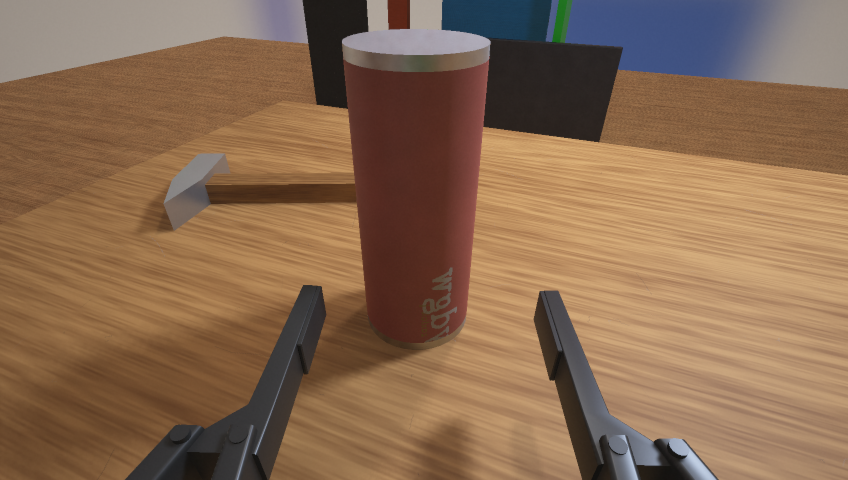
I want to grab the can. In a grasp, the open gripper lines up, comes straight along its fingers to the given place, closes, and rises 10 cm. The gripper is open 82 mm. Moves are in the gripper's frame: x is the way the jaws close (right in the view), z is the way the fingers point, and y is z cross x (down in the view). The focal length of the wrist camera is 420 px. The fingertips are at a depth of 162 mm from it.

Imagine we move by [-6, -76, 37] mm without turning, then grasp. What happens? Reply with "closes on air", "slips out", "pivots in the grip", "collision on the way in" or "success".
success

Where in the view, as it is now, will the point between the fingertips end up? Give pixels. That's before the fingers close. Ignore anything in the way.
[418, 72]

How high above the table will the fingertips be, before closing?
124 mm

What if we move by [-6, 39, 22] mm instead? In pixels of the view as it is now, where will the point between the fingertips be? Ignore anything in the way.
[416, 331]

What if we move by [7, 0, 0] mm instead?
[447, 303]
